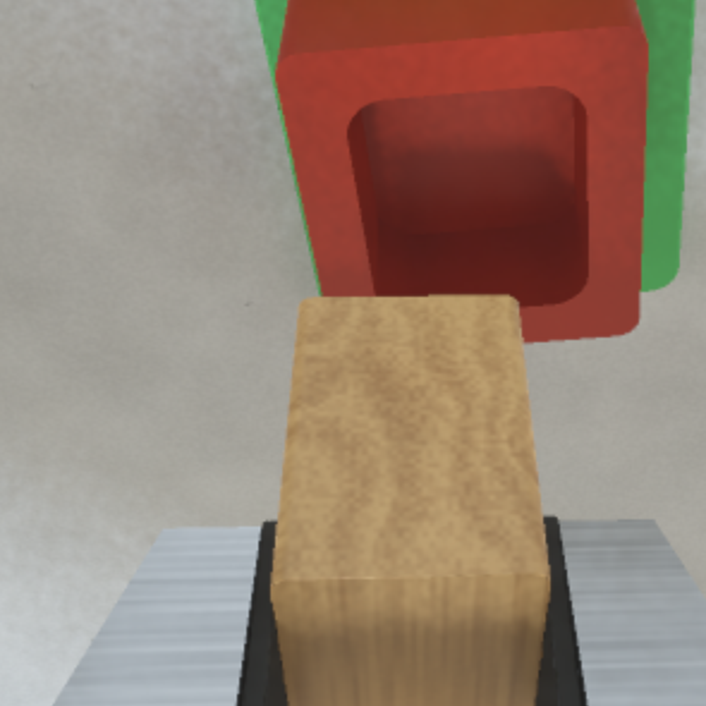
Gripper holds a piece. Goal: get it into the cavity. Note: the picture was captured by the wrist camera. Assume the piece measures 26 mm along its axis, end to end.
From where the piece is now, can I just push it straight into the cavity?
Not yet. Roll the piece 5.9 deg anticlockwise, as seen from its back end. Move the piece 6 mm to the right. Then slide it straight in.

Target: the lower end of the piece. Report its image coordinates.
(409, 394)

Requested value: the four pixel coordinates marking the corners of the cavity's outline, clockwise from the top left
(341, 103), (587, 82), (588, 302), (378, 318)

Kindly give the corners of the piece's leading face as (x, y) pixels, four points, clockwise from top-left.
(297, 296), (519, 294), (505, 477), (314, 480)

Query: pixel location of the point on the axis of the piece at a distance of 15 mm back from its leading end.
(411, 542)

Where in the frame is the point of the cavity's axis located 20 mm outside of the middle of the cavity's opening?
(483, 348)

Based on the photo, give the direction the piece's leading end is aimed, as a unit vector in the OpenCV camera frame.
[-0.04, -0.65, 0.76]

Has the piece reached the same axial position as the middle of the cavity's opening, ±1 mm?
No

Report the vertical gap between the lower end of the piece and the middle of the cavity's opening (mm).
27

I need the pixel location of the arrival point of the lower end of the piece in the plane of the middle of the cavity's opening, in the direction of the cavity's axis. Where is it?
(410, 199)
